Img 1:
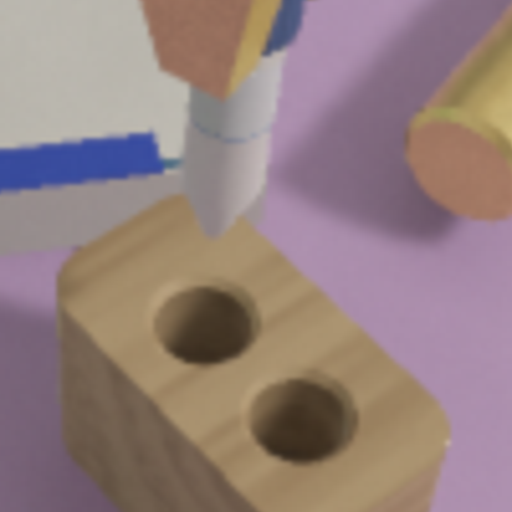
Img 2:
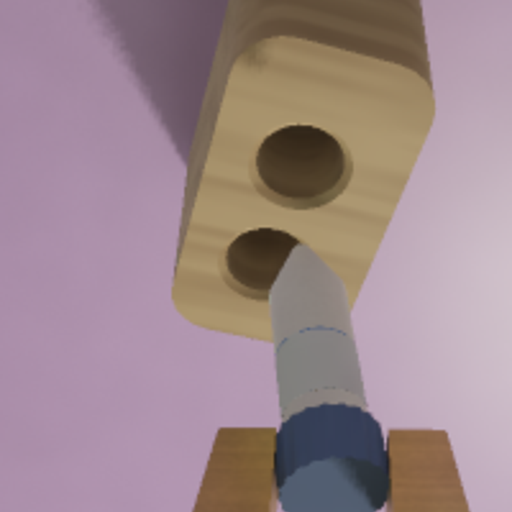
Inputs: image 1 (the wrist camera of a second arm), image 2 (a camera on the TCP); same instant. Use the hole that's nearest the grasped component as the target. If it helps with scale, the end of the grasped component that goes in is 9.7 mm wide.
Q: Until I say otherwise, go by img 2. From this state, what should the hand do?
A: Swing the grasped component's tail end 5 degrees to the left, pivoting on its tip. Then push it straight in.
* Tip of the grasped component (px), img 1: (213, 231)
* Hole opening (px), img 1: (203, 320)
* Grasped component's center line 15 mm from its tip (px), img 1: (226, 139)
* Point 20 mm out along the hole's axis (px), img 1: (210, 219)
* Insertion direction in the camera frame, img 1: [-0.02, 0.54, 0.84]
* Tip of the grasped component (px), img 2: (301, 251)
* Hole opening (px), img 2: (300, 167)
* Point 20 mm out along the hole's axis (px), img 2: (299, 259)
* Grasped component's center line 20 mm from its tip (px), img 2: (316, 360)
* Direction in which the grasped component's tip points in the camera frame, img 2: [-0.09, -0.72, 0.68]
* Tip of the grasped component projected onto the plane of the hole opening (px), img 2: (302, 169)
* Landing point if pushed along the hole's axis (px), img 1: (206, 320)
